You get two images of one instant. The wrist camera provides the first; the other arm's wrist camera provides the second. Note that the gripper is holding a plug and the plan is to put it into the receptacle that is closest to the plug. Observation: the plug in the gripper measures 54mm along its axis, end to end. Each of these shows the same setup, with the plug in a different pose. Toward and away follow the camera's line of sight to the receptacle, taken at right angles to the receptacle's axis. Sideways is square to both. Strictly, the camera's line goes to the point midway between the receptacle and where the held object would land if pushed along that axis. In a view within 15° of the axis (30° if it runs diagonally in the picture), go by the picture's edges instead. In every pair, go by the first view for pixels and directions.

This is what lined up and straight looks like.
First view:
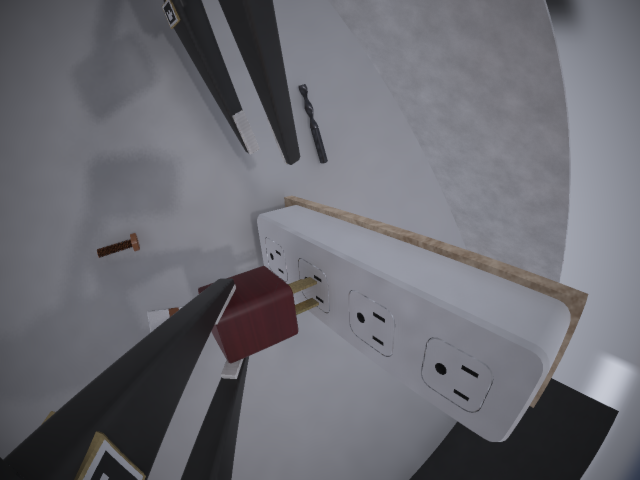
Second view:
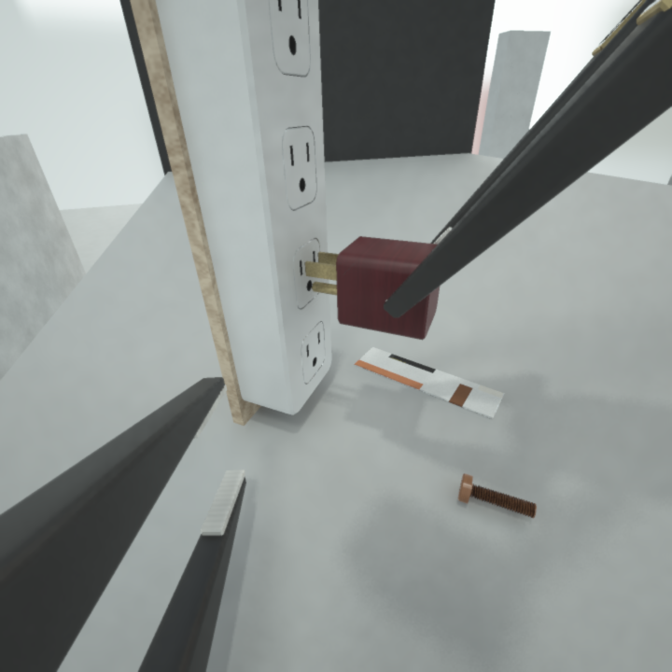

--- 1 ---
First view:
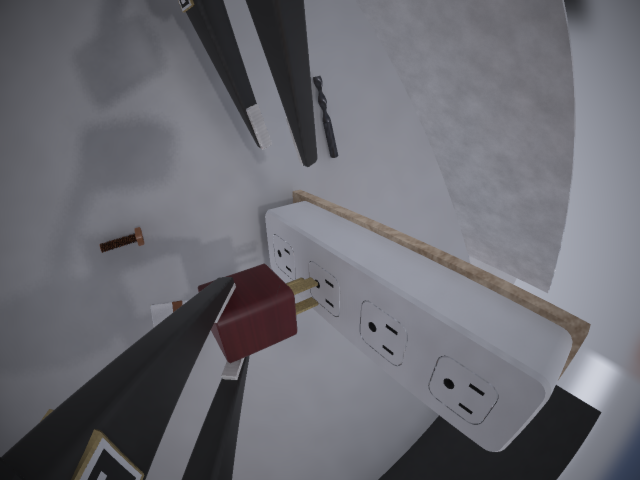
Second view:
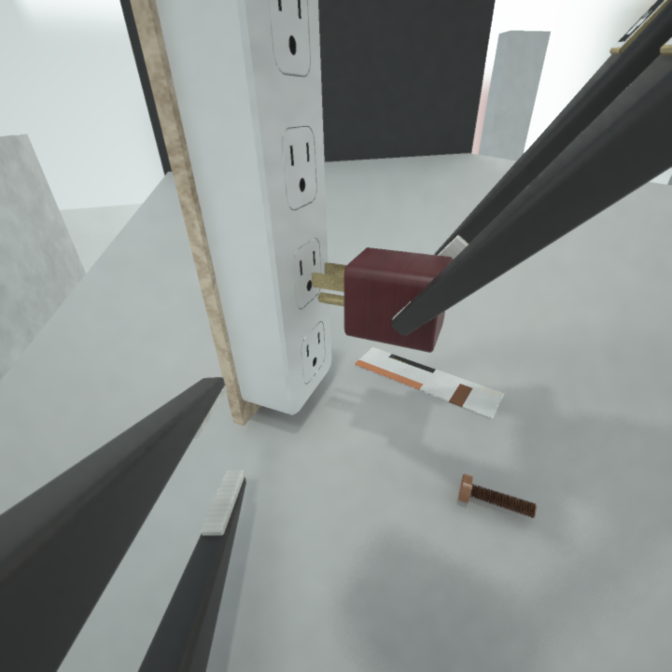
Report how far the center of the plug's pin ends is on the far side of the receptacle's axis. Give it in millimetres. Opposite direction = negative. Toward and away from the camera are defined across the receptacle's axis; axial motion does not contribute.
+1
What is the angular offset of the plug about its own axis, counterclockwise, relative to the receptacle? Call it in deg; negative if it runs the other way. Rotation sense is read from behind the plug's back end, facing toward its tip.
-1.0
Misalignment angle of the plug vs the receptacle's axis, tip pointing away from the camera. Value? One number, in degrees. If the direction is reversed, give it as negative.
0.0
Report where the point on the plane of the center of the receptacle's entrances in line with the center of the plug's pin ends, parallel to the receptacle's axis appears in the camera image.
[319, 282]
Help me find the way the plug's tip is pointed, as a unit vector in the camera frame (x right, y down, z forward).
[0.82, -0.27, 0.51]
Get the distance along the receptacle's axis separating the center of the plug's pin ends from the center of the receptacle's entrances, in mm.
6 mm

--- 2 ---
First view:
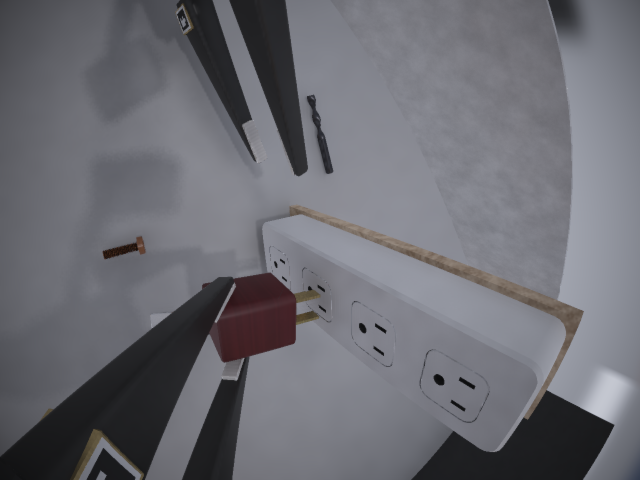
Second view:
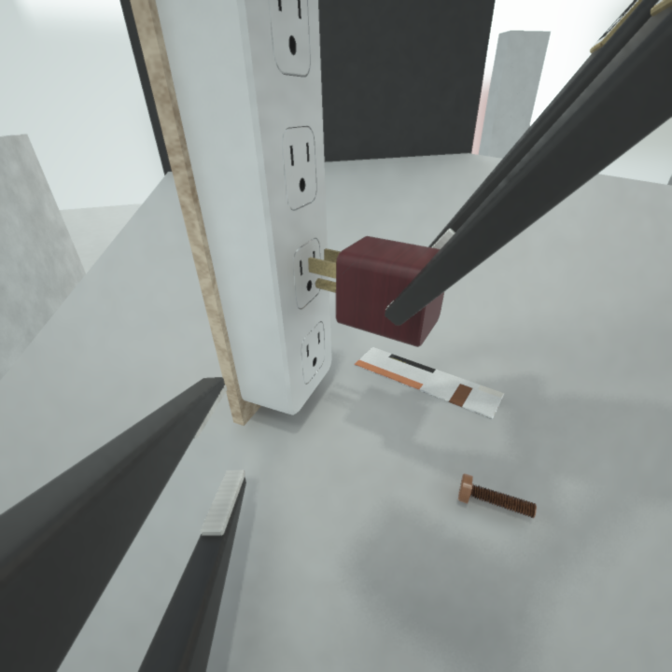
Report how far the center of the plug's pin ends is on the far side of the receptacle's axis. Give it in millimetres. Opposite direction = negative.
-1
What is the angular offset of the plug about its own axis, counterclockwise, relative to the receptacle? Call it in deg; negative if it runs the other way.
-0.1
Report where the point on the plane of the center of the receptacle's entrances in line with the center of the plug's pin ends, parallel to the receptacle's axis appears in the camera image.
[318, 297]
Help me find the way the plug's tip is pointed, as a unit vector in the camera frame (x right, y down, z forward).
[0.85, -0.11, 0.52]
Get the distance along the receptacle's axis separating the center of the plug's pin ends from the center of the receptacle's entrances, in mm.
4 mm
